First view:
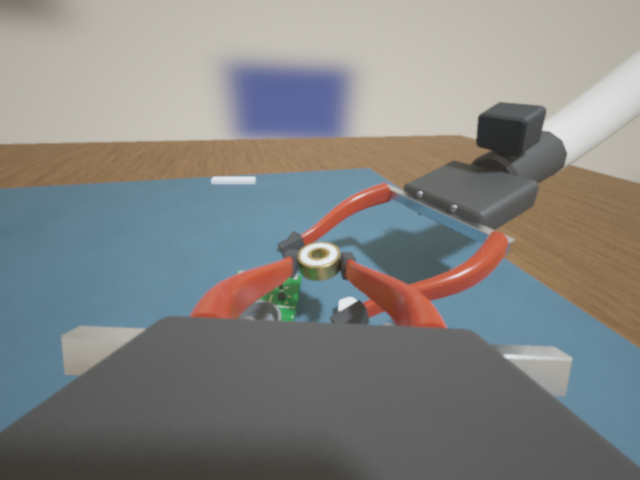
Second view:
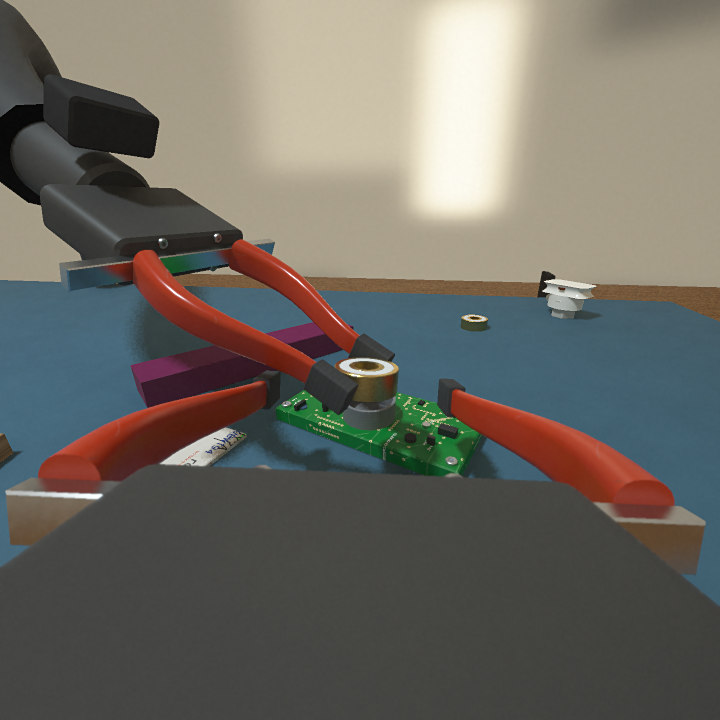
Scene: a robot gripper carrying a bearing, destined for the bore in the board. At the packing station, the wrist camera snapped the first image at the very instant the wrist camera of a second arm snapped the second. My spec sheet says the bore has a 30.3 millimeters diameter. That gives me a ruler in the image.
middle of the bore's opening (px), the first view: (257, 317)
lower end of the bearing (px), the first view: (320, 266)
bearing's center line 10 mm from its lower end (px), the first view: (318, 255)
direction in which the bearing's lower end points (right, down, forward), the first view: [0.09, 0.84, 0.54]
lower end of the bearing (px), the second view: (365, 389)
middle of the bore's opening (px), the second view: (368, 398)
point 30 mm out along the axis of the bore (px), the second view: (369, 354)
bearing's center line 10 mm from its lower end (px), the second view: (366, 369)
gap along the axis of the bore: 32 mm
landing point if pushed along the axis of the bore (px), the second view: (365, 444)
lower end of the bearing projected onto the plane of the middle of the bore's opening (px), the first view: (318, 299)

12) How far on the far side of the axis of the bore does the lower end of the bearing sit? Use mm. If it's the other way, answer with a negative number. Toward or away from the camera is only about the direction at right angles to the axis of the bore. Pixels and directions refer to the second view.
-48

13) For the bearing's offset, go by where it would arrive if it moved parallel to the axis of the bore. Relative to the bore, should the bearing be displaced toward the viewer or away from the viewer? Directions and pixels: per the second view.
Away from the viewer

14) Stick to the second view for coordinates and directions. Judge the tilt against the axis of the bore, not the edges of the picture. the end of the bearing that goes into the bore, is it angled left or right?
left

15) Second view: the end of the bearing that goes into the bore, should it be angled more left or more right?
right

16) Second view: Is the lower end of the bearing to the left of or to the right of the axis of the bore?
left

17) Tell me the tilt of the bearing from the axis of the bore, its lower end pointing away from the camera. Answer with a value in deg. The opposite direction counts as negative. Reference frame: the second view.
-7

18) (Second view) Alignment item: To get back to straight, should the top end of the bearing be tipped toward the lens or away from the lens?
The top end should be tipped 7° toward the lens.
